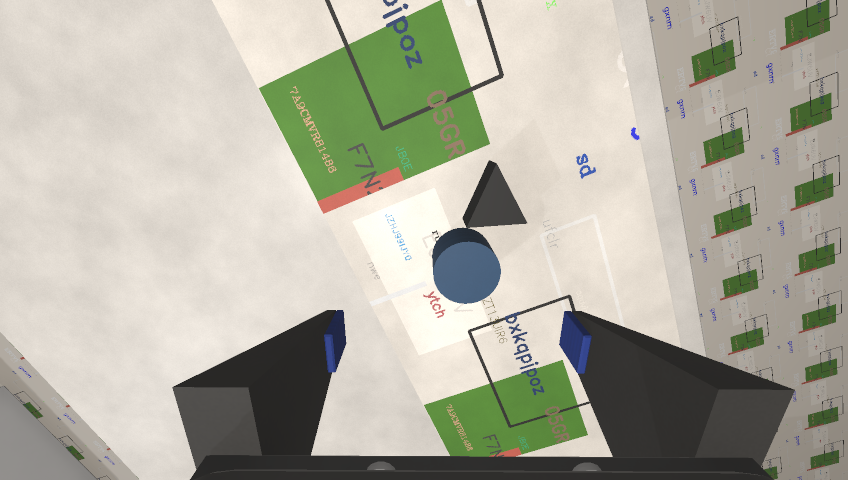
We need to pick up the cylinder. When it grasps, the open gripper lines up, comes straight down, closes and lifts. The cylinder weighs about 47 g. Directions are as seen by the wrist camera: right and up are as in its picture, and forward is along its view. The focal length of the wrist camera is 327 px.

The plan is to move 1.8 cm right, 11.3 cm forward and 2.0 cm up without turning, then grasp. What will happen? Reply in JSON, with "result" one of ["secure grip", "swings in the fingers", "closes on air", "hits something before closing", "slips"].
{"result": "secure grip"}
